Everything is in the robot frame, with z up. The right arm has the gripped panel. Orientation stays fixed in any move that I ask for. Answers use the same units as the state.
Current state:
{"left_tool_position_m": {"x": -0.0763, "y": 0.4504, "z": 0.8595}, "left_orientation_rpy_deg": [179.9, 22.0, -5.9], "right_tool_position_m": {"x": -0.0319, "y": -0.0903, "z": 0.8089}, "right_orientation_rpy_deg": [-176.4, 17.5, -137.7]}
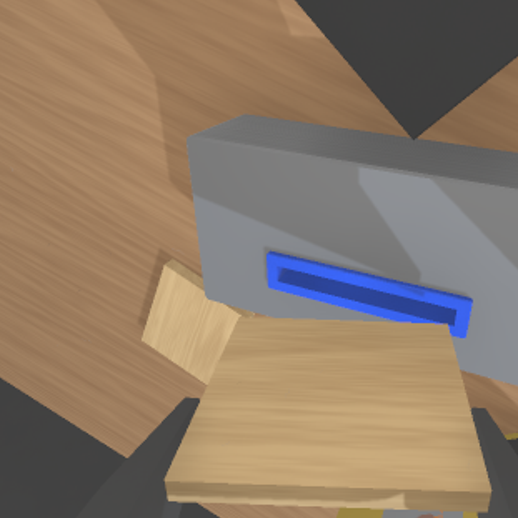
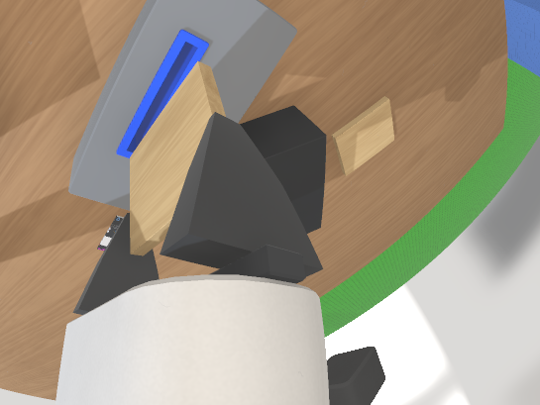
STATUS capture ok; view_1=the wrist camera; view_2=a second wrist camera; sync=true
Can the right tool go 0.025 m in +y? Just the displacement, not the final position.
{"x": 0.0000, "y": 0.0250, "z": 0.0000}
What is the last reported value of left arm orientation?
[179.9, 22.0, -5.9]
